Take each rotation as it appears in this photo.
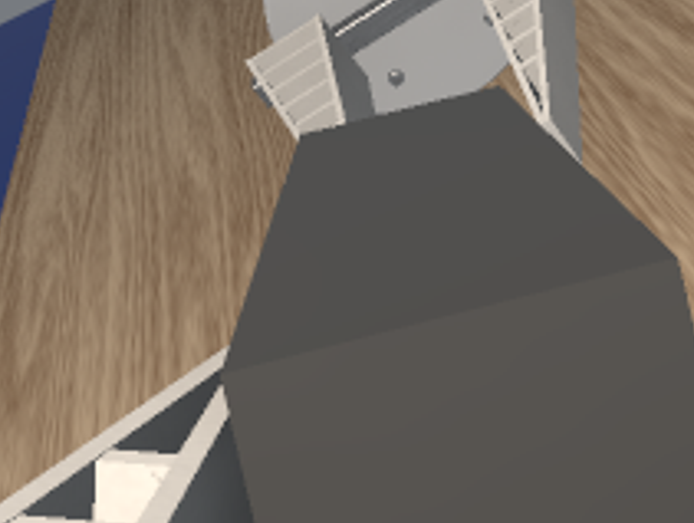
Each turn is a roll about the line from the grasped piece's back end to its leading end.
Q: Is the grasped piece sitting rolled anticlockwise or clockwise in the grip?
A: Anticlockwise
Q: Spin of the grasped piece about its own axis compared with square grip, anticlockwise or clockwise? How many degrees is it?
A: Anticlockwise, 17°
